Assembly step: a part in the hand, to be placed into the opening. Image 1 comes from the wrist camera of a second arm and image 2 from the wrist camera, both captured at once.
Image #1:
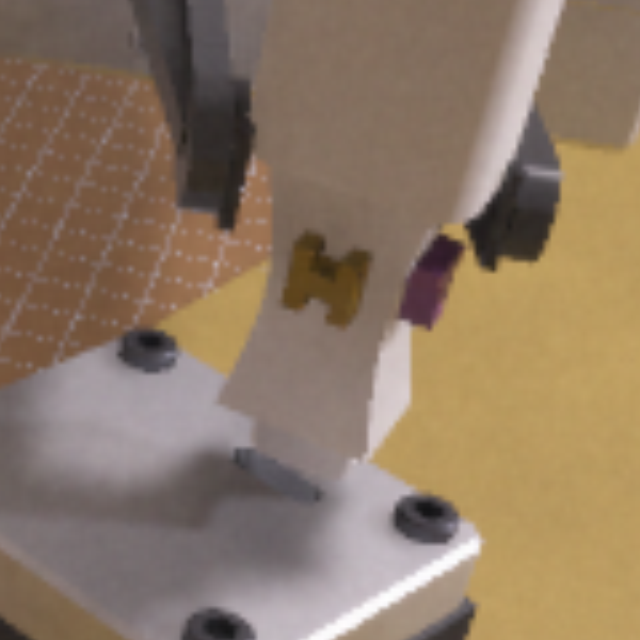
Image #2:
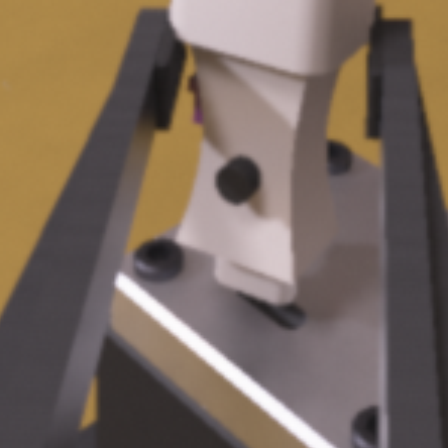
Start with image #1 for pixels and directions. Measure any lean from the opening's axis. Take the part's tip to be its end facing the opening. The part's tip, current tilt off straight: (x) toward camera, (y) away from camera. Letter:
y
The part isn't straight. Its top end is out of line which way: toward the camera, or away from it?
toward
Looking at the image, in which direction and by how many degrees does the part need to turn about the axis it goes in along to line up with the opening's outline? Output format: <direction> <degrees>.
clockwise 17.1
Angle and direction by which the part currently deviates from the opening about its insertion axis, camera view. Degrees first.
17.1° counterclockwise
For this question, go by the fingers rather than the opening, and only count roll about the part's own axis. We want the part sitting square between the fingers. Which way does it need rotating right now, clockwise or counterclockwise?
It needs rotating counterclockwise, by 24.8°.
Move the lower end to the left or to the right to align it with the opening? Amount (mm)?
2.0 mm left
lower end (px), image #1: (299, 457)
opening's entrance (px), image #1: (275, 475)
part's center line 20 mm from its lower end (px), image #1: (340, 295)
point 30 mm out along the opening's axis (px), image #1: (340, 214)
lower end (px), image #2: (255, 286)
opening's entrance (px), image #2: (270, 302)
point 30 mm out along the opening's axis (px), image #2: (280, 99)
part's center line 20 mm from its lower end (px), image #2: (264, 144)
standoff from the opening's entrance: 2.5 mm
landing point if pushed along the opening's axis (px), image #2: (254, 302)
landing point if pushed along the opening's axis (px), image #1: (294, 476)
